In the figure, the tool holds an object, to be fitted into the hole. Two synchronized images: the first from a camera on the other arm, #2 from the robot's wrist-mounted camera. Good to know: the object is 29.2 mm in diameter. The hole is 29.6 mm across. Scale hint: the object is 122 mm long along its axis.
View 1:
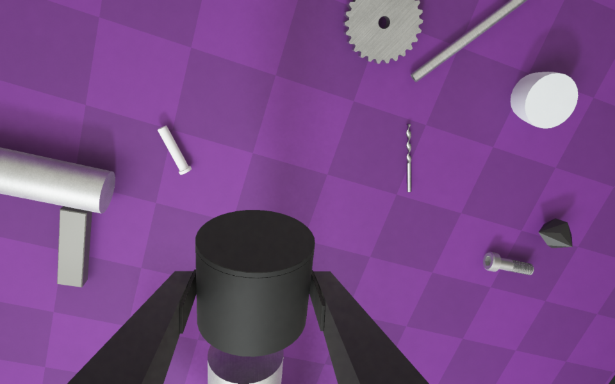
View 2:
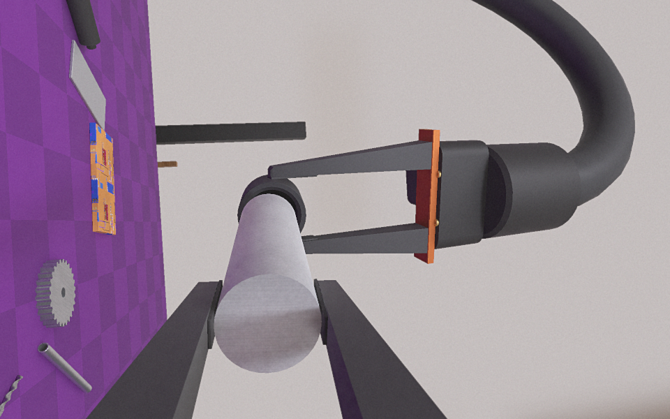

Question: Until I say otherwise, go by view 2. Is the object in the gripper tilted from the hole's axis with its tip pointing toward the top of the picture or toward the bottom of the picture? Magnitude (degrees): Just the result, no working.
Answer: 0°
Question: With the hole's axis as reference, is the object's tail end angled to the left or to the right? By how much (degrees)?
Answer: 0°
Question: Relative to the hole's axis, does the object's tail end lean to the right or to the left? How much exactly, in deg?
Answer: 0°
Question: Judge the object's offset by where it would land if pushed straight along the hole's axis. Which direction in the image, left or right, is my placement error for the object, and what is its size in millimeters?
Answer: Left, 2.0 mm
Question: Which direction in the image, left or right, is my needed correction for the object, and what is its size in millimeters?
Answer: Right, 2.0 mm
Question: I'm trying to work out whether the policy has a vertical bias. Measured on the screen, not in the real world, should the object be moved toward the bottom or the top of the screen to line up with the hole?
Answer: Bottom
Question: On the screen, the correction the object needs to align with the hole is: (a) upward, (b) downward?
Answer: (b) downward
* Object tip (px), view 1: (246, 352)
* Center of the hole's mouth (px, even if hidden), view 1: (252, 315)
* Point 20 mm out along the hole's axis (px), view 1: (250, 356)
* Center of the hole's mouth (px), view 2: (272, 215)
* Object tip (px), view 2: (268, 220)
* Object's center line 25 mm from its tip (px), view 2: (268, 233)
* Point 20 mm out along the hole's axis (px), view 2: (272, 223)
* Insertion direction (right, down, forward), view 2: [-0.16, -0.19, 0.97]
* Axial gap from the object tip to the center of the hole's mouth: 20.3 mm
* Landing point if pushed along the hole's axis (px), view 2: (268, 212)
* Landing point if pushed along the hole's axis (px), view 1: (247, 311)
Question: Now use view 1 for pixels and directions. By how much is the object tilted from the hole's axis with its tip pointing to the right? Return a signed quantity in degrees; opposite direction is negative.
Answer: 0
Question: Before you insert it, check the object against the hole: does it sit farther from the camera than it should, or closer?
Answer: Farther
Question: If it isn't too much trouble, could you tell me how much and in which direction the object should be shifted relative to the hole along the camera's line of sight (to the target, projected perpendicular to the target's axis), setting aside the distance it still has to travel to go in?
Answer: 2.0 mm toward the camera
